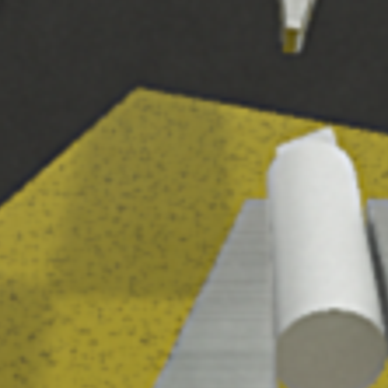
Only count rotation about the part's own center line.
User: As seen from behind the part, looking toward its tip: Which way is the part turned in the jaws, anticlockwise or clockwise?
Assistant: anticlockwise
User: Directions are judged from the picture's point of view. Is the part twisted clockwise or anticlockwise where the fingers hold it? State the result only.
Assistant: anticlockwise
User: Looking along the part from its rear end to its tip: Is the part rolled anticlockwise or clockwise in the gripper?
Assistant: anticlockwise
